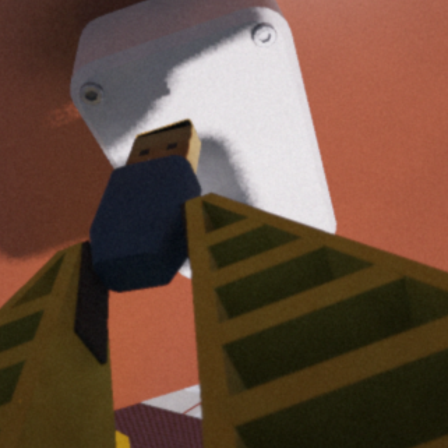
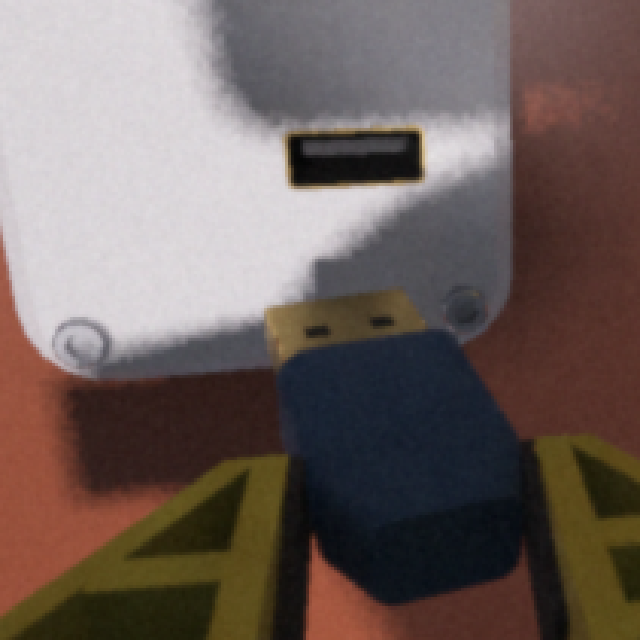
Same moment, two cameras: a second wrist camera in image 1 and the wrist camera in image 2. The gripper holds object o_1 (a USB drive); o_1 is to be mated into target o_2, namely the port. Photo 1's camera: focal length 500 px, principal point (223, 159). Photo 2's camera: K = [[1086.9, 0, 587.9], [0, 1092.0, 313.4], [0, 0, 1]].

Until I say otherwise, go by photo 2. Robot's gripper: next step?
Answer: Swing the USB drive's back end 8° to the left and 8° nearer to the camera, pivoting on its leading end. Move the USB drive 5 mm to the right and 9 mm nearer to the camera. Then push it straight in.
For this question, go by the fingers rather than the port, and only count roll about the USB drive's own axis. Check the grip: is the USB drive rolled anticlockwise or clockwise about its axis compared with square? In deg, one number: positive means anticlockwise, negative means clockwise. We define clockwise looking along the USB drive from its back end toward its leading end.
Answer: -1
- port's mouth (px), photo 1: (166, 135)
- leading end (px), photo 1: (167, 141)
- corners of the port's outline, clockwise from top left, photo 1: (135, 136), (189, 118), (196, 135), (145, 152)
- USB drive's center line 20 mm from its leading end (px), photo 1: (148, 214)
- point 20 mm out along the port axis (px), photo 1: (170, 198)
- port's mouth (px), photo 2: (356, 158)
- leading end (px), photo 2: (336, 318)
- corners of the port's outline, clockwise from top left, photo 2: (286, 134), (420, 128), (422, 180), (290, 187)
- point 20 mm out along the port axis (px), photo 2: (374, 220)
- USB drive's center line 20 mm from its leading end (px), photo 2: (398, 447)
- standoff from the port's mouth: 15 mm
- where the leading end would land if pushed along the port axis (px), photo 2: (326, 259)
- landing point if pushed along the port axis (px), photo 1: (164, 96)
